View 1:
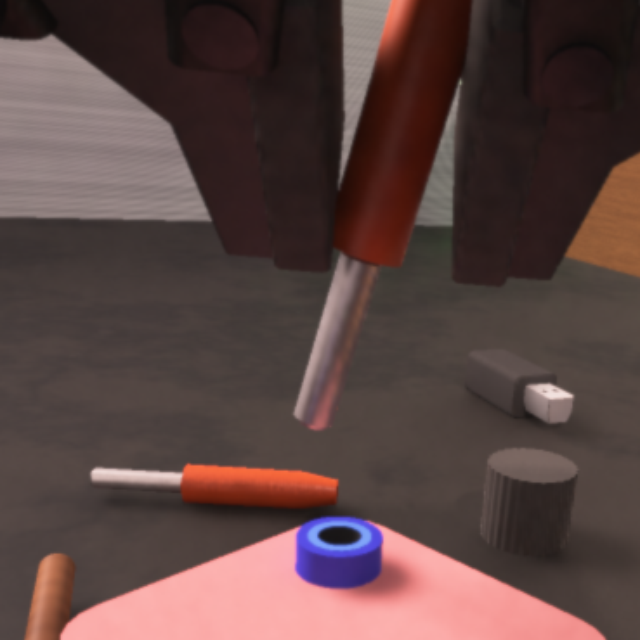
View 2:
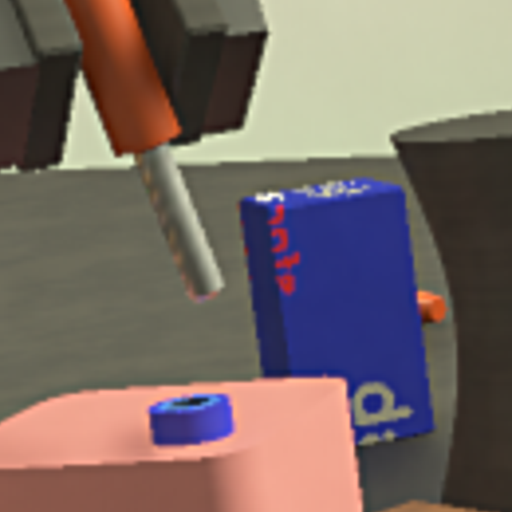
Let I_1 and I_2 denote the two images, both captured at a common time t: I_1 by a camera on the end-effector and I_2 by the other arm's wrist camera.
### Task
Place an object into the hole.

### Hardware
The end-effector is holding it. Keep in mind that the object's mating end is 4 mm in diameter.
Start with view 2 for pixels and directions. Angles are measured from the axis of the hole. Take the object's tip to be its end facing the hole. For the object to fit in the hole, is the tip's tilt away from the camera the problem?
Yes
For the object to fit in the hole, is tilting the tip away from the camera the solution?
No
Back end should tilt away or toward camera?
away
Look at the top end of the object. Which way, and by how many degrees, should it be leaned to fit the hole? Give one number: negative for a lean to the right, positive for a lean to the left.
-13°
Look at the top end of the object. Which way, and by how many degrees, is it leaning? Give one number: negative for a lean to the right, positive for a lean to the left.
+13°
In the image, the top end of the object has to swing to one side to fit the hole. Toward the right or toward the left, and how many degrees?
Toward the right, 13°
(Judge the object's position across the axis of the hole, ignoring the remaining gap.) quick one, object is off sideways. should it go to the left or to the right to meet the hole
to the left
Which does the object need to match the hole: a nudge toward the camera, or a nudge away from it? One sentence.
It needs a nudge away from the camera.
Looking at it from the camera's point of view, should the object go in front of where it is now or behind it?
behind
